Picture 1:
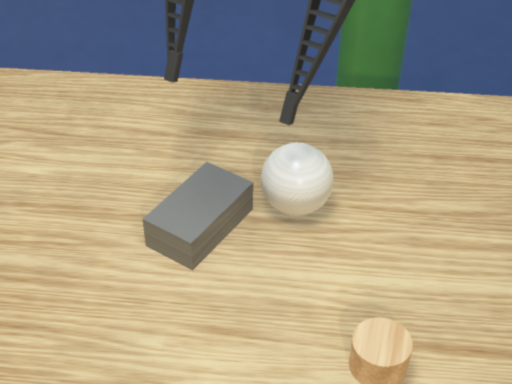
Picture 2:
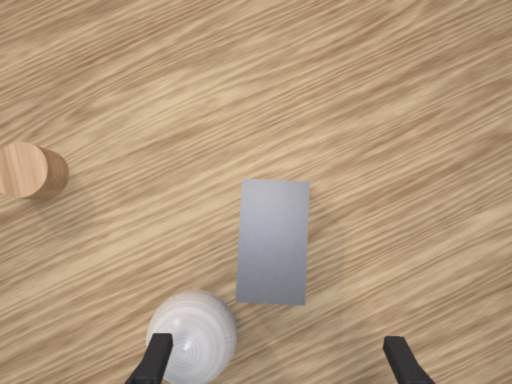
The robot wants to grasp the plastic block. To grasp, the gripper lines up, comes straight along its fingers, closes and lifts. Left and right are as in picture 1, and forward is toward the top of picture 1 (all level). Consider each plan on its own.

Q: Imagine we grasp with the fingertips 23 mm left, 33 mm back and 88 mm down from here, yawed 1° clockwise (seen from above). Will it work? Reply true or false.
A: true

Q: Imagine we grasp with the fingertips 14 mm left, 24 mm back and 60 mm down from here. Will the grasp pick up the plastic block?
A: No.

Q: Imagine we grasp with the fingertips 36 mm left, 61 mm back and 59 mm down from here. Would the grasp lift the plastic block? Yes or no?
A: No

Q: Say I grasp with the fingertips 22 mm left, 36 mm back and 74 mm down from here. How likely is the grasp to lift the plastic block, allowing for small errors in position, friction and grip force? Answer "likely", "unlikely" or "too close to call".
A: likely

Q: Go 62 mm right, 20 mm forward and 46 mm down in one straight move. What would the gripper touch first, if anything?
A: Nothing

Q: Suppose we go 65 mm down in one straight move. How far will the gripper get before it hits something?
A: About 44 mm

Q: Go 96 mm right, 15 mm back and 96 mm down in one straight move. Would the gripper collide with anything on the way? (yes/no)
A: yes

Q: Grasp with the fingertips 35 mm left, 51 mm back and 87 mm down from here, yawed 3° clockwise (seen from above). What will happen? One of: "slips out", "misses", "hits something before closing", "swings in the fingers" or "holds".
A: holds

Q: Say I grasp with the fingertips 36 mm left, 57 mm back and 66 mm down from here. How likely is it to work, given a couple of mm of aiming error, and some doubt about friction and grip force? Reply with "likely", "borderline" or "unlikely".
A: borderline

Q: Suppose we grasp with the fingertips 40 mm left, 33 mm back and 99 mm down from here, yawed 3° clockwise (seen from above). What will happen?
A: A finger hits the table on the way in.

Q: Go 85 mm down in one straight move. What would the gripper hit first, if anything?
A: The ball
